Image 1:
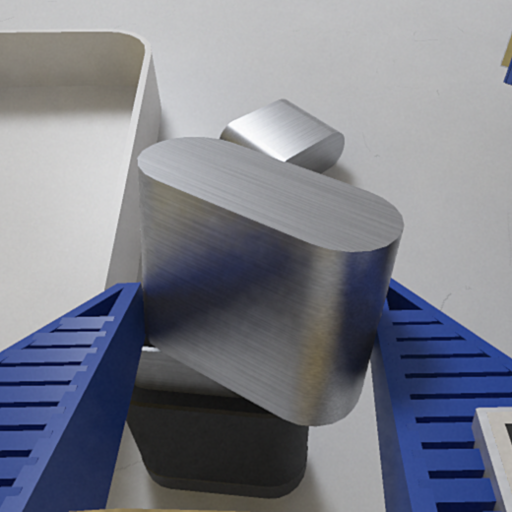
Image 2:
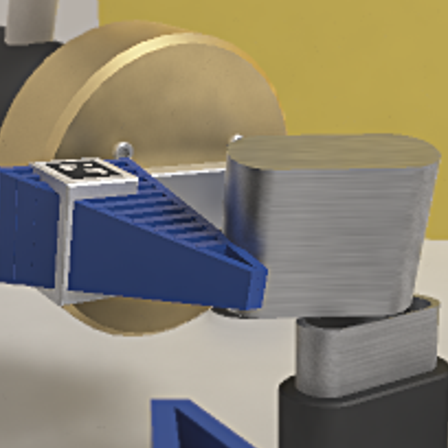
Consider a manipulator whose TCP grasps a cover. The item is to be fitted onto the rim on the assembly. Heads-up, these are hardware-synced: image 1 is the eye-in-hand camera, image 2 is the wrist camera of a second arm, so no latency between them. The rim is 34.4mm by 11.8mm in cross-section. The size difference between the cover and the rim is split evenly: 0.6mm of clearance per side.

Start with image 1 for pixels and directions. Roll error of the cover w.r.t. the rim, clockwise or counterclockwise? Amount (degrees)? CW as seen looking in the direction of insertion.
25° clockwise

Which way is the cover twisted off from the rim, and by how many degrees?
Clockwise, 25°

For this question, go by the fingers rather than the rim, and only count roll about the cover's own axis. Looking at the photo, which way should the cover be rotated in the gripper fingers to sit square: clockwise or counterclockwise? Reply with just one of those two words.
counterclockwise

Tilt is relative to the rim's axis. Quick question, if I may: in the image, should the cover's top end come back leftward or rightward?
It should come back 8° leftward.

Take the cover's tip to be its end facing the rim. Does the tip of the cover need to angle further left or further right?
Further right

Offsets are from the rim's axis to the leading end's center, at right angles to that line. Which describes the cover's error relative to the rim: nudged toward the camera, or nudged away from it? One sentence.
It's nudged toward the camera.

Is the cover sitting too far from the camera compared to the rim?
No

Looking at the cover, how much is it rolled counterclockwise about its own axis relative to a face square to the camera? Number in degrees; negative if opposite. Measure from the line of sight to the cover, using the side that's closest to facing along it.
-30

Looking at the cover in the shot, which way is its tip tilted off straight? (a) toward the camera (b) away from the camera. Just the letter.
a

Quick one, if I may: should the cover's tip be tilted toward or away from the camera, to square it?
Away
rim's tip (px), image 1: (205, 327)
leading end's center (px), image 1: (249, 351)
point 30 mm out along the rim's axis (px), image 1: (185, 208)
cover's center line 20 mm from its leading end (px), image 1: (259, 256)
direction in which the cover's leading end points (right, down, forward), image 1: [-0.12, 0.84, 0.52]
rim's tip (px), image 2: (369, 311)
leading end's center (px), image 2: (313, 295)
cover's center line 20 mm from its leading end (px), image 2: (325, 208)
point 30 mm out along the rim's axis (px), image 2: (374, 167)
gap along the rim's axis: 4 mm
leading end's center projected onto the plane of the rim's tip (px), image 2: (313, 312)
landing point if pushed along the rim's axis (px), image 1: (250, 363)
